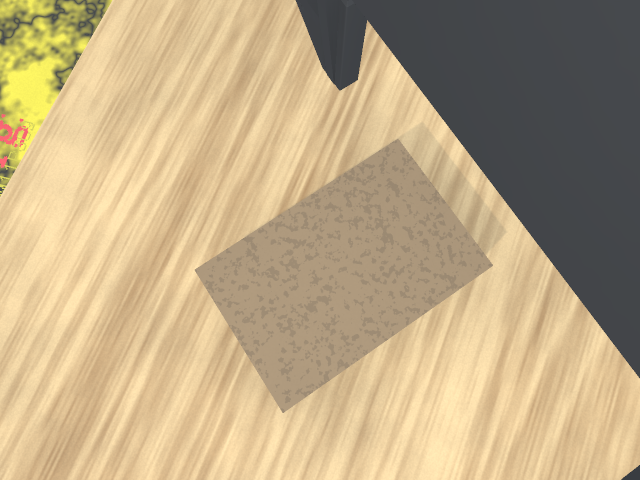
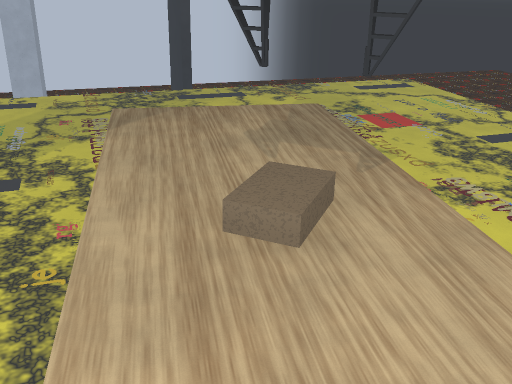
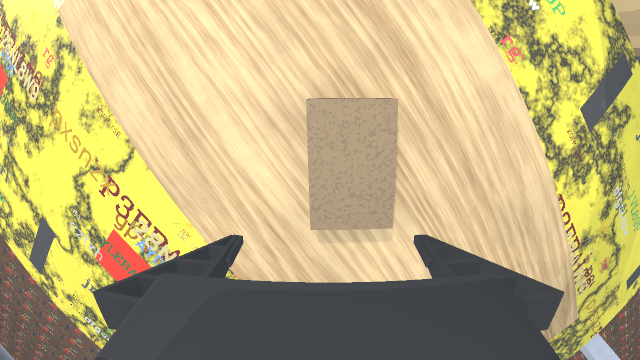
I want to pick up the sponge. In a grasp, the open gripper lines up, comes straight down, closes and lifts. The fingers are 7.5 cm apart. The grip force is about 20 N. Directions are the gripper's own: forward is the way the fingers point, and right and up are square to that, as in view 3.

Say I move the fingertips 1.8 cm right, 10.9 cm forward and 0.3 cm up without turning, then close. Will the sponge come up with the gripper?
Yes
